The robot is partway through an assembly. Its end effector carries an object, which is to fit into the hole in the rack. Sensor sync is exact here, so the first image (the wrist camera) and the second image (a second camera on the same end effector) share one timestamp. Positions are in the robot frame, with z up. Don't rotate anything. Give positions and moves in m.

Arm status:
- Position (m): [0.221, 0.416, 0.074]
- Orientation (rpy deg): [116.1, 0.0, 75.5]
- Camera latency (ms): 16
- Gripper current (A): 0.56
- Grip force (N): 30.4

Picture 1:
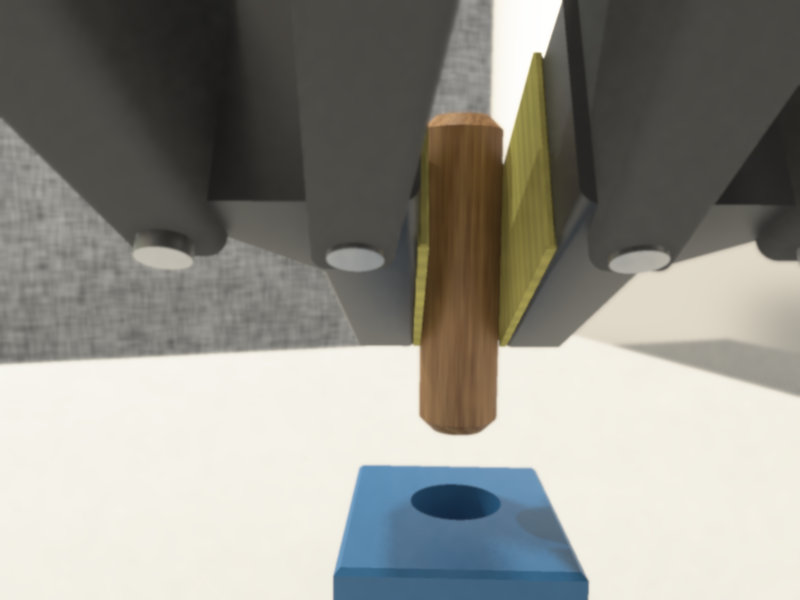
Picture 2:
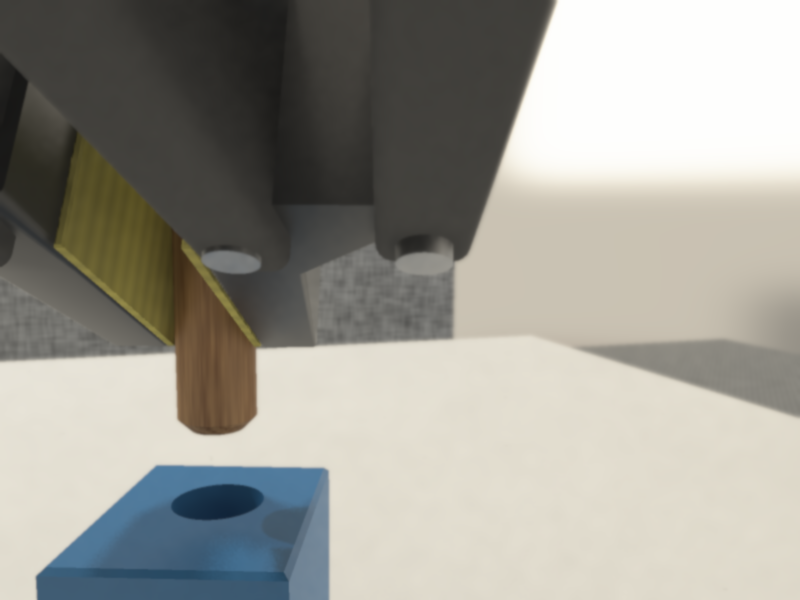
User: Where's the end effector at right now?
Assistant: [0.221, 0.416, 0.074]
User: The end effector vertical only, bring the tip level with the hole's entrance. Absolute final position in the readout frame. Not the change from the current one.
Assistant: [0.221, 0.416, 0.064]
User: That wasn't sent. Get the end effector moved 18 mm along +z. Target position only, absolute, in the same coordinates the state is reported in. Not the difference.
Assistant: [0.221, 0.416, 0.092]
